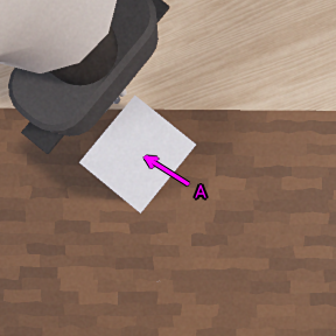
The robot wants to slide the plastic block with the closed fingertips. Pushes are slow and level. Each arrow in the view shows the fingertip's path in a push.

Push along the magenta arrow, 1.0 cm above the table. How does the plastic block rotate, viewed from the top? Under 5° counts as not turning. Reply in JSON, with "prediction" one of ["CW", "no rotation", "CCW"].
{"prediction": "no rotation"}

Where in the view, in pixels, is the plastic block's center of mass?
(140, 154)

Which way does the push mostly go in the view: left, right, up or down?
left

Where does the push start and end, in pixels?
From (187, 183) to (146, 157)
